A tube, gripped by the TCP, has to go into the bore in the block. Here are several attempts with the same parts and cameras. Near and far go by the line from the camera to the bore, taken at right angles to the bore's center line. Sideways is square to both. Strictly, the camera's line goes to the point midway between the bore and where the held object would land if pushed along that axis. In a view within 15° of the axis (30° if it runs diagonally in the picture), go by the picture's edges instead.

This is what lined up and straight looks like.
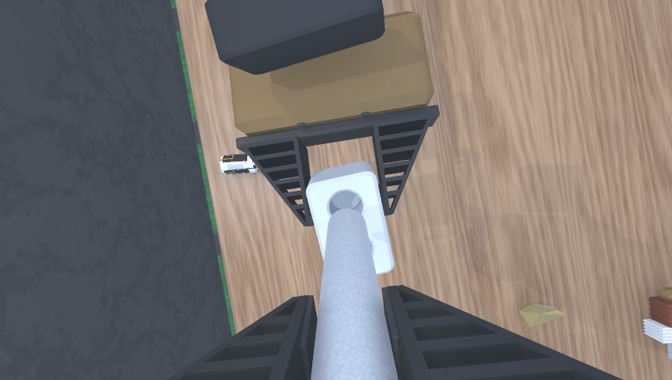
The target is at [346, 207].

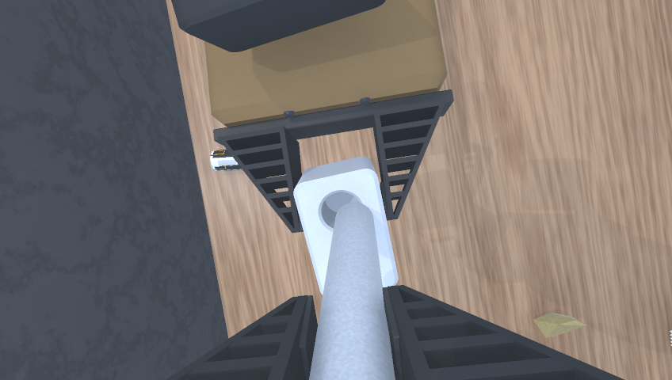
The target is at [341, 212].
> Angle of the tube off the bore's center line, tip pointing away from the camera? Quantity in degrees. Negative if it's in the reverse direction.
-2
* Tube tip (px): [354, 220]
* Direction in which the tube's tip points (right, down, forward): [0.07, -0.30, 0.95]
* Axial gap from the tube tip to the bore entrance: 0.5 mm

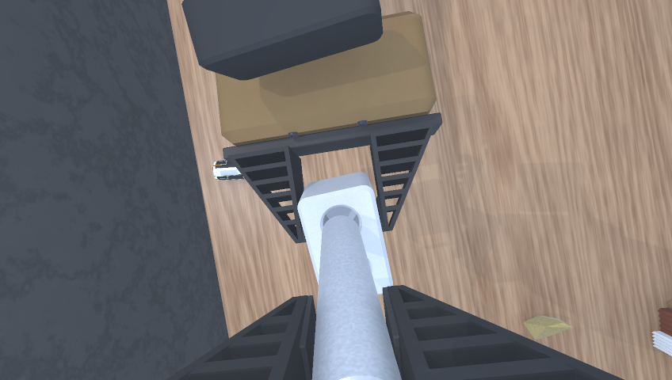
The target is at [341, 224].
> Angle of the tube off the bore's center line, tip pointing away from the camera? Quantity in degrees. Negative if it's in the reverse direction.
3
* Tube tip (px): [340, 233]
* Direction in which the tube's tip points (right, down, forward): [-0.01, -0.21, 0.98]
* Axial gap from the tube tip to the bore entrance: 12.1 mm

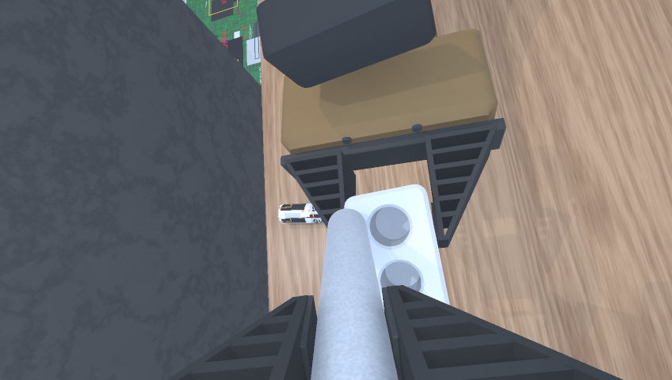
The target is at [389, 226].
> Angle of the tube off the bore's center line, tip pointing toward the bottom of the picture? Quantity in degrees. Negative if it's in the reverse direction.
-15
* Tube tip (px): [346, 226]
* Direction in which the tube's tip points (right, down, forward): [0.02, -0.26, 0.97]
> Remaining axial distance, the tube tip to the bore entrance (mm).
Can't tell exactly from nearly end-on: roughly 0 to 7 mm. A side view would settle it.

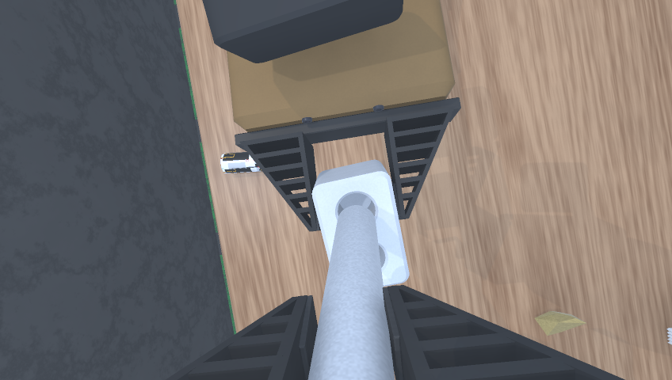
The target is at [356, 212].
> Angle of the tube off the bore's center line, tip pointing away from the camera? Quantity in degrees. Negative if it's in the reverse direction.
-1
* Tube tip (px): [356, 223]
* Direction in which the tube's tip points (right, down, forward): [0.08, -0.28, 0.96]
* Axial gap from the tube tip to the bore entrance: 10.0 mm

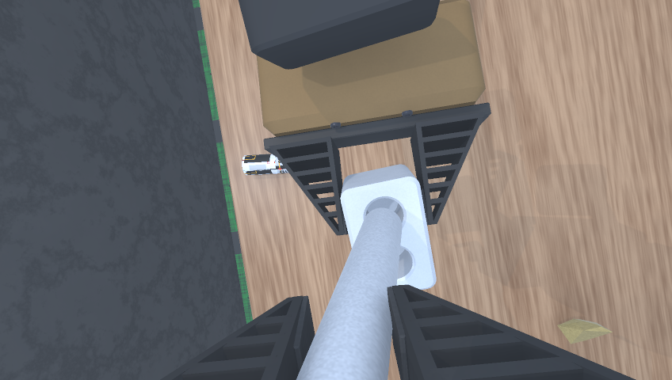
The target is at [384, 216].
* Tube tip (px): [382, 226]
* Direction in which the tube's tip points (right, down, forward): [0.23, -0.26, 0.94]
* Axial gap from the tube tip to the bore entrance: 11.7 mm

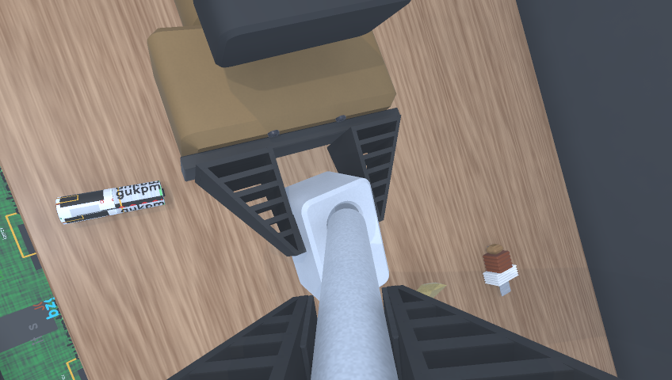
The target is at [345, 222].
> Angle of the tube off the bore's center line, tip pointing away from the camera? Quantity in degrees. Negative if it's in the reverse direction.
27
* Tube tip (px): [346, 226]
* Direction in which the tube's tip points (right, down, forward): [0.02, -0.26, 0.97]
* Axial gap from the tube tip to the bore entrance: 4.5 mm

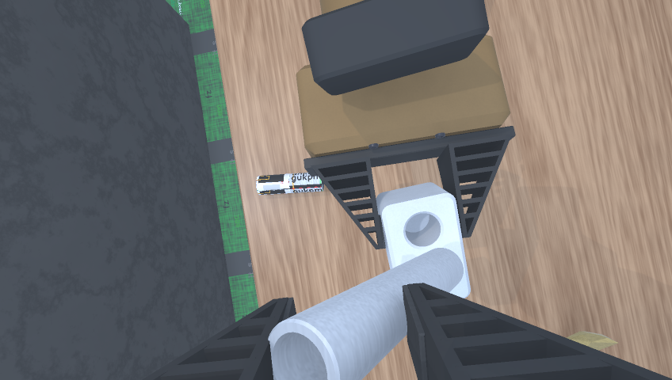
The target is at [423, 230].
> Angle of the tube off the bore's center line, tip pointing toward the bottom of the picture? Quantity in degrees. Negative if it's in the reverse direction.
10
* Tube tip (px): [442, 268]
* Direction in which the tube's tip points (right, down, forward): [0.54, 0.00, 0.84]
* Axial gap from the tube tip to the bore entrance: 29.8 mm
